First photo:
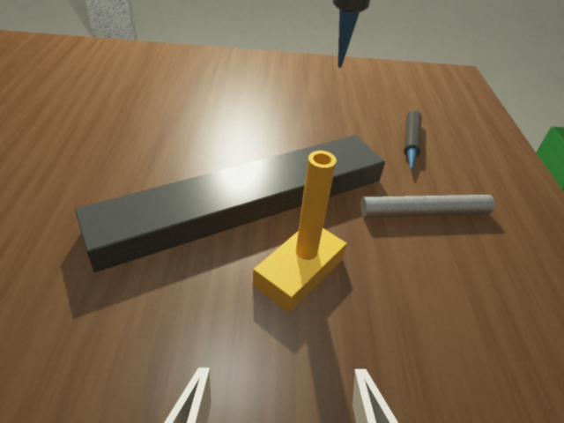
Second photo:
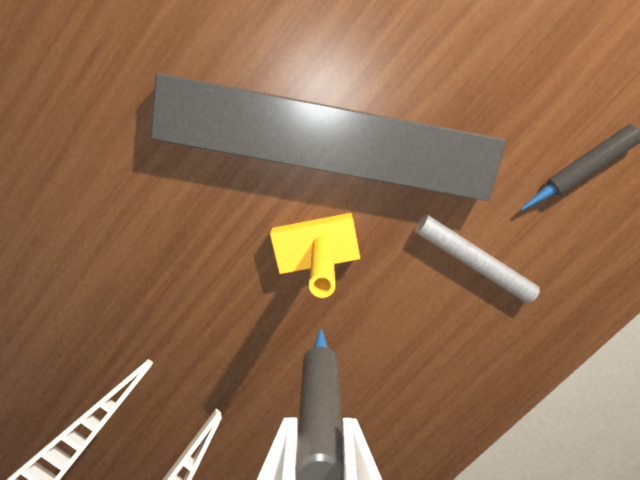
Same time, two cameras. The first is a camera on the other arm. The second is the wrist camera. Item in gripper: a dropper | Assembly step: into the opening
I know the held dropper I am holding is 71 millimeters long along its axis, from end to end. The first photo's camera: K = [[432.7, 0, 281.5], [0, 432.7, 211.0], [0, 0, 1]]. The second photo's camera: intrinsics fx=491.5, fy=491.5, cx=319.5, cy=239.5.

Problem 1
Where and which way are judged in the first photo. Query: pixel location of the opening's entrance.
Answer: (322, 158)

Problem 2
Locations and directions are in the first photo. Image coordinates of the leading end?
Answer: (339, 66)

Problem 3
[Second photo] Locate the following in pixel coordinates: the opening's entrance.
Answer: (322, 285)

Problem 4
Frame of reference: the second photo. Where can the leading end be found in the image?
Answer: (320, 331)

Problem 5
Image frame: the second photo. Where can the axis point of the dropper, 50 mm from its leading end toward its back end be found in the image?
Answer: (320, 418)

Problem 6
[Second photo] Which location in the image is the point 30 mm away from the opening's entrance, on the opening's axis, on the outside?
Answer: (322, 315)

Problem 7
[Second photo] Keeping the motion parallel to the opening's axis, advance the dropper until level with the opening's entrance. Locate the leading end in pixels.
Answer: (321, 288)

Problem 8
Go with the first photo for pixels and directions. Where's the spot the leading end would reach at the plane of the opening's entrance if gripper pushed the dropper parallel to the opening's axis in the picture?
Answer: (323, 160)

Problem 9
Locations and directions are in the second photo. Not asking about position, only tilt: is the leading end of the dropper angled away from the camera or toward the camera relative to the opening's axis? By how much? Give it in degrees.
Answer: 0°

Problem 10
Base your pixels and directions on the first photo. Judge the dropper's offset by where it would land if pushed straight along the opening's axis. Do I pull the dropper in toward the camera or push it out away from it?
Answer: Push it out away from the camera, 1 mm.
